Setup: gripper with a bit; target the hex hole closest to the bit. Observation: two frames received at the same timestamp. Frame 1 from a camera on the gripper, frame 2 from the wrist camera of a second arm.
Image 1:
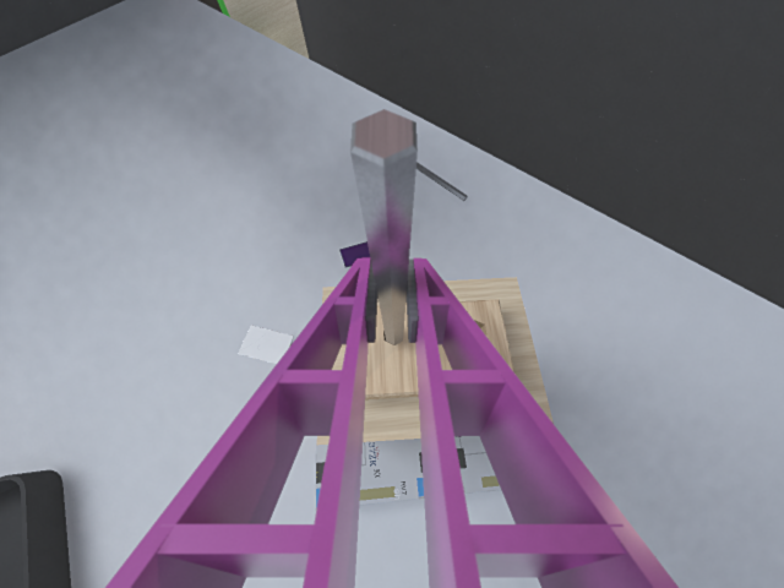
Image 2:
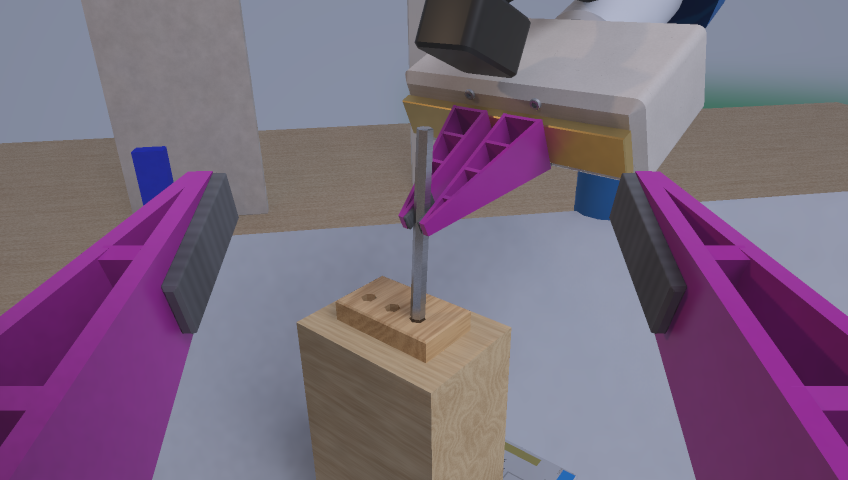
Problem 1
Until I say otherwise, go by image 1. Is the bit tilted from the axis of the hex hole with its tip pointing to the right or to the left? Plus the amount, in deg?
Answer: 1° right
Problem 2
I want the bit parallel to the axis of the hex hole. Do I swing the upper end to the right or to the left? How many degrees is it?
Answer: 1° right
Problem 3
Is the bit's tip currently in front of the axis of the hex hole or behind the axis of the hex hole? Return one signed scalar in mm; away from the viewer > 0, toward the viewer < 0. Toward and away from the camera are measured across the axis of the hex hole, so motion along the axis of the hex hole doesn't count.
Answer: -1
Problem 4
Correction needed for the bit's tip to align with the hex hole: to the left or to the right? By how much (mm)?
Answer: 1 mm left
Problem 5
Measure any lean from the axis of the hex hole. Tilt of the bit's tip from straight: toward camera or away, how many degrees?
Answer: Away, 3°
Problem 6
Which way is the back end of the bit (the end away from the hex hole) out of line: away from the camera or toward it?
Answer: Toward it
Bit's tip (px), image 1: (394, 336)
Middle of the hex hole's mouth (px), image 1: (392, 334)
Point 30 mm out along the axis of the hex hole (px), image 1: (393, 301)
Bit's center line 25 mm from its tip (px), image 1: (393, 315)
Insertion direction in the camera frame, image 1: [0.00, 0.40, 0.92]
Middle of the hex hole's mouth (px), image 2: (417, 318)
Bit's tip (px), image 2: (417, 317)
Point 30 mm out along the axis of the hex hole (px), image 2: (416, 255)
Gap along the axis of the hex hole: 0 mm
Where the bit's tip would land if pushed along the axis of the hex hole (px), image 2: (417, 317)
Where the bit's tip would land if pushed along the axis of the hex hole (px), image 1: (394, 336)
